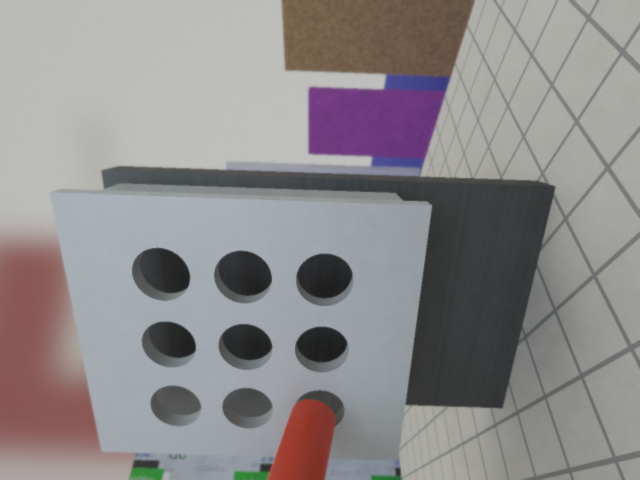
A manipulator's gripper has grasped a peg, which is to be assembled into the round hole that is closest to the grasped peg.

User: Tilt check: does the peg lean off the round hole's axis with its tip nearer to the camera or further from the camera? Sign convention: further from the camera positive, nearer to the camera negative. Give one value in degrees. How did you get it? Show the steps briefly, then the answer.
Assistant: Tip at (314, 413)
10 mm back along its center line: (305, 445)
If it were straight, that would be at (313, 445)
The difference has a component of 0.2 px further from the camera
At about 3.21 px/mm, that's 0.2 / 3.21 = 0.1 mm
Its rear end leans asin(0.1 / 10) = 1° that way, so its tip points nearer to the camera
Answer: -1

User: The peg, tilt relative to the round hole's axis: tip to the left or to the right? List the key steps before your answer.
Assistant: Tip at (314, 413)
10 mm back along its center line: (305, 445)
If it were straight, that would be at (313, 445)
The difference has a component of 7.5 px to the left
At about 4.17 px/mm, that's 7.5 / 4.17 = 1.8 mm
Its rear end leans asin(1.8 / 10) = 10° that way, so its tip points to the right
Answer: right
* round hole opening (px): (319, 410)
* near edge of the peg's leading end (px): (314, 400)
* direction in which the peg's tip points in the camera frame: [0.19, -0.32, 0.93]
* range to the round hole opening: 11.0 cm

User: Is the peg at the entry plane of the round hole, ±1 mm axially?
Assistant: yes
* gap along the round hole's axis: 1.0 mm
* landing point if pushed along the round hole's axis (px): (314, 411)
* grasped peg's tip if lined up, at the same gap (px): (319, 413)
